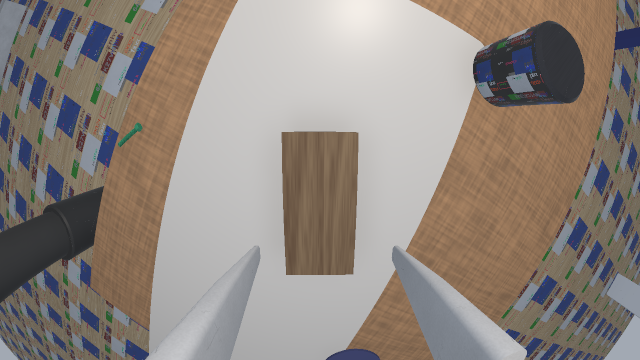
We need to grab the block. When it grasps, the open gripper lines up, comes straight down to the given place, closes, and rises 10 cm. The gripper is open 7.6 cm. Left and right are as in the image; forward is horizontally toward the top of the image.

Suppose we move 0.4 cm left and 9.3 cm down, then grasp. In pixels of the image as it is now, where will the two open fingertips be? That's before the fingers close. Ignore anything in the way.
(276, 206) and (360, 207)

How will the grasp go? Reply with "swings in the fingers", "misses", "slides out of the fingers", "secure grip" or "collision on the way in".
secure grip

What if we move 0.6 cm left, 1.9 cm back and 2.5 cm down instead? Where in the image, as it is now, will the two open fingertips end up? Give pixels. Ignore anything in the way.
(261, 260) and (372, 261)

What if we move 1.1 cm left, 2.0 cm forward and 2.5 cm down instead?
(248, 206) and (368, 207)

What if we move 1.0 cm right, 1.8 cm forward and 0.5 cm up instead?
(274, 227) and (414, 226)
